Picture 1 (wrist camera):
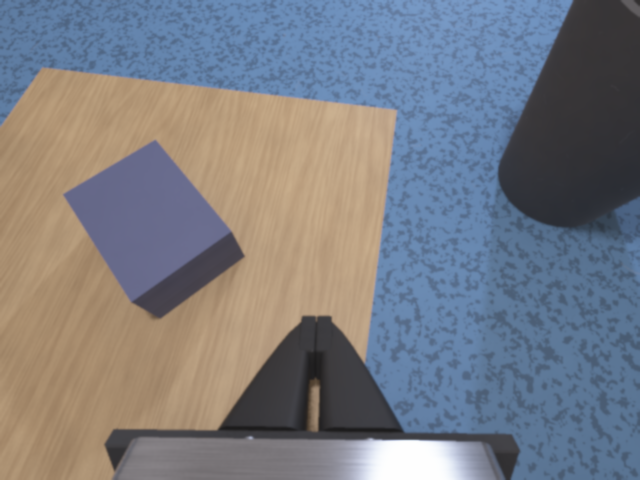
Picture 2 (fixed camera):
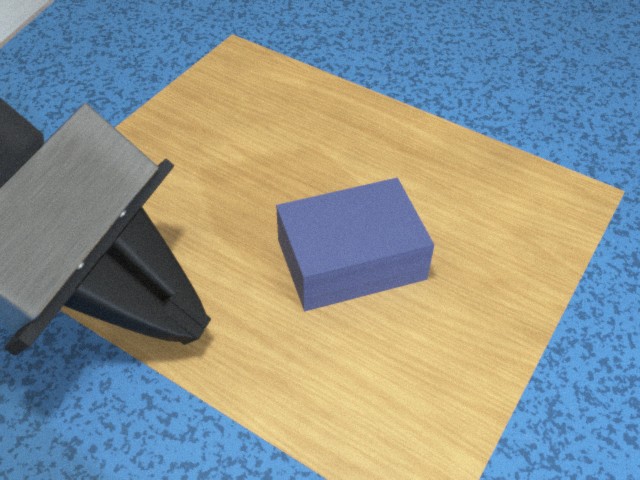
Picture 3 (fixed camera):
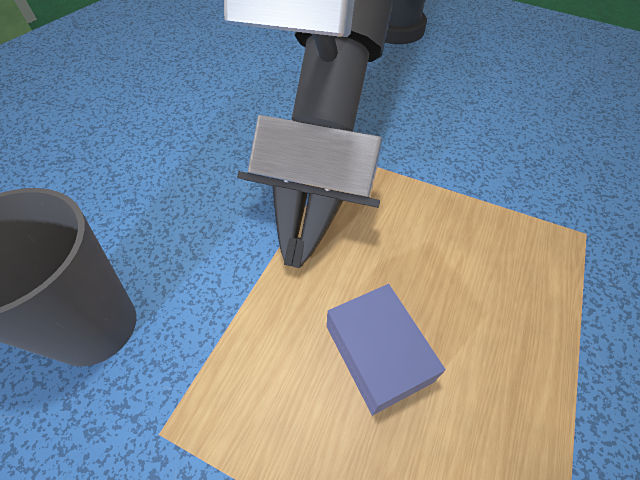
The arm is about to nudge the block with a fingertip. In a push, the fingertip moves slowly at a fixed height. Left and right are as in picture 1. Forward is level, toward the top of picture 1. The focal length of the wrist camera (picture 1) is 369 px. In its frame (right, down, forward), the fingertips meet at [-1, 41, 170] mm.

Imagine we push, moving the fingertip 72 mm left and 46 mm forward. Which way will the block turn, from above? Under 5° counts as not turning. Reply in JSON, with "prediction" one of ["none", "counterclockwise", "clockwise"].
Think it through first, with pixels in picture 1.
The push goes from [316, 329] to [178, 240].
In picture 1, it goes mostly left.
The center of mass is at [157, 226]. Projected to the push's height, it's at [160, 229].
The push's line passes through the center of mass.
Pushing left, through the center of mass, slides it with almost no turn.
Answer: {"prediction": "none"}

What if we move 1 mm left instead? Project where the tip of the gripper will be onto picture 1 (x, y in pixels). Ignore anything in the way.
[315, 329]

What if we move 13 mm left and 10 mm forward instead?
[290, 308]
